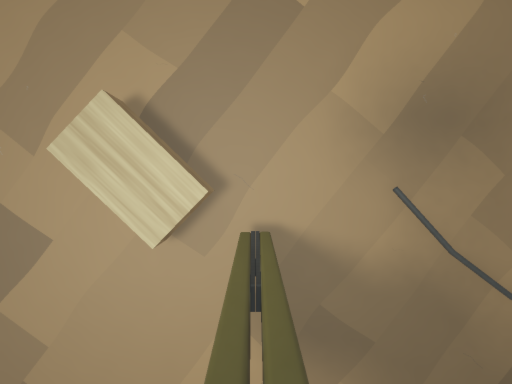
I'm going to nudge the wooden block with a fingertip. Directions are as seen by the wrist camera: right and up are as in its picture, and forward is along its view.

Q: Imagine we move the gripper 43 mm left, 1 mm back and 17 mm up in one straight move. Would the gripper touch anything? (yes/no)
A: yes

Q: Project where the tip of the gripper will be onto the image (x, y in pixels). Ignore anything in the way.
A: (180, 213)

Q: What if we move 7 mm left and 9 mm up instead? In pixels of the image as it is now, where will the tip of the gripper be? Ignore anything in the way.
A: (243, 228)

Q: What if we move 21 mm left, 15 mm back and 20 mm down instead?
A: (214, 285)

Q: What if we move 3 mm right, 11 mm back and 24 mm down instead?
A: (261, 290)

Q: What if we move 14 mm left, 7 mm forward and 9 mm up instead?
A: (232, 225)
